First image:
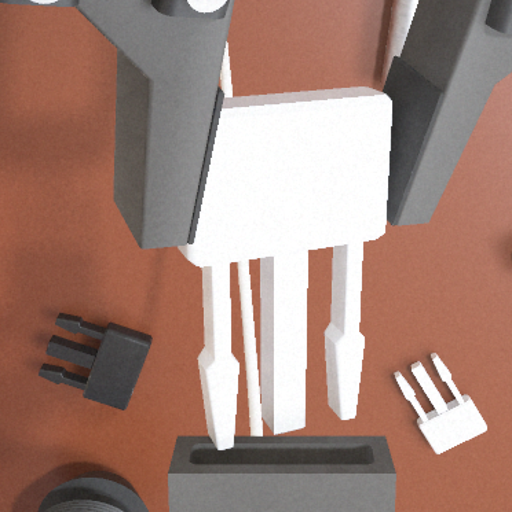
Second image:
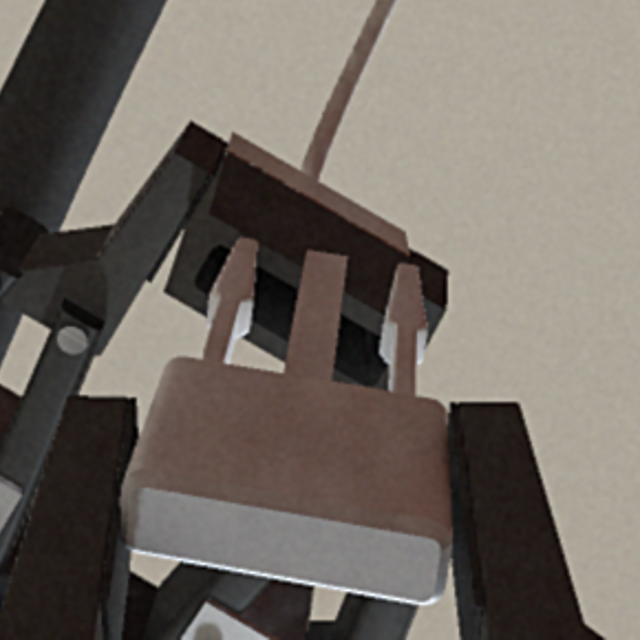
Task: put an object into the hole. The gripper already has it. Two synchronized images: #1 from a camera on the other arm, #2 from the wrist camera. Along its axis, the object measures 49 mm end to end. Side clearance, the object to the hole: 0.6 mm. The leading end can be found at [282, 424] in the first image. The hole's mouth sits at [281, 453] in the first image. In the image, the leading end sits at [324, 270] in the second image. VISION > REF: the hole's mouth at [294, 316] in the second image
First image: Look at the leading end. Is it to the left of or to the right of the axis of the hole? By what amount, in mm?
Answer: 0 mm

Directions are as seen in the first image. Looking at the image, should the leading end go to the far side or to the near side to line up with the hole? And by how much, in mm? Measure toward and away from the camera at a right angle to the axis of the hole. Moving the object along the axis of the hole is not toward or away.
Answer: 7 mm to the near side

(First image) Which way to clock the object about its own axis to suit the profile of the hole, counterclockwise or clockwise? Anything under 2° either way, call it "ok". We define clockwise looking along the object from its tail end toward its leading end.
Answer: clockwise

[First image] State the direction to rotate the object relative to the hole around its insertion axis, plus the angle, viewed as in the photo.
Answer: clockwise, 23°

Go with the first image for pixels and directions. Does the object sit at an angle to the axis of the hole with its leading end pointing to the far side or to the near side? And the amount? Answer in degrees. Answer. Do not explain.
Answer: 9° to the far side

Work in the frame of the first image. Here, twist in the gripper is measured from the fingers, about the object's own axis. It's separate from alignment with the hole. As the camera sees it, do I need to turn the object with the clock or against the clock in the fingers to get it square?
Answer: against

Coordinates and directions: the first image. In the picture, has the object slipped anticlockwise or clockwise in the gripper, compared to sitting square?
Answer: clockwise
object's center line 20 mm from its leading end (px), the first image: [283, 305]
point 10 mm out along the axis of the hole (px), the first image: [281, 388]
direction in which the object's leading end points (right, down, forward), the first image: [0.00, 0.92, 0.38]
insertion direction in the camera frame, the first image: [0.00, 0.97, 0.24]
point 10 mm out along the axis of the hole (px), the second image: [292, 349]
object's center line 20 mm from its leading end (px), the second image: [310, 359]
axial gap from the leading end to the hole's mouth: 1 mm
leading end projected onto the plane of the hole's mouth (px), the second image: [324, 267]
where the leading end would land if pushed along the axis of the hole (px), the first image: [282, 431]
